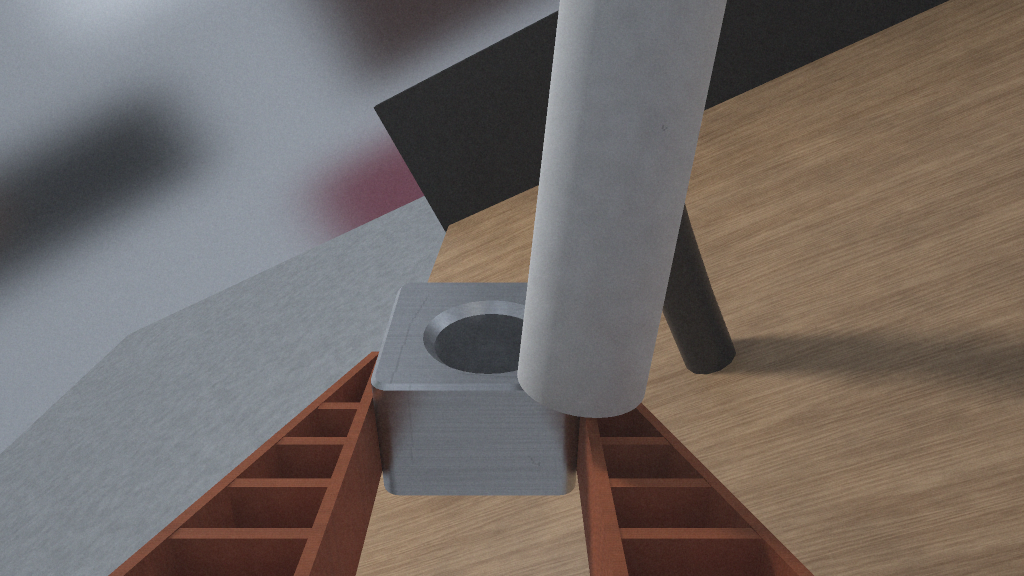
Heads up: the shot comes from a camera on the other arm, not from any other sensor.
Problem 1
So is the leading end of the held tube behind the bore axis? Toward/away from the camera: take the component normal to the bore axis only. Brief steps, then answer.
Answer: Tip at (580,380), bore at (490,333)
Gap along the axis ≈ 2.4 mm
Pushed straight in, it lands at (580,392)
Its miss has a component of 55.9 px toward the viewer
Scale that way ≈ 3.3 px/mm
Offset = 55.9 / 3.3 = 16.9 mm
Answer: No

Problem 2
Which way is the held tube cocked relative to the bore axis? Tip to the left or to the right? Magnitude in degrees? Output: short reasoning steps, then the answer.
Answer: Tip at (580,380)
50 mm back along its center line: (632,57)
If it were straight, that would be at (600,60)
The difference has a component of 35.4 px to the right
At about 7.77 px/mm, that's 35.4 / 7.77 = 4.6 mm
Its tail end leans asin(4.6 / 50) = 5° that way, so its tip points to the left
Answer: Left, 5°

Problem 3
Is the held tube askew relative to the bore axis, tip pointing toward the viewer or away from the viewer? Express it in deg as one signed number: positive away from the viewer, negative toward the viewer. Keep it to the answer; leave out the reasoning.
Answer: -5
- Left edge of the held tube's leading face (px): (517,373)
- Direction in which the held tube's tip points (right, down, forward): [-0.09, 0.91, 0.41]
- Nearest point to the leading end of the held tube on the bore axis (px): (489,322)
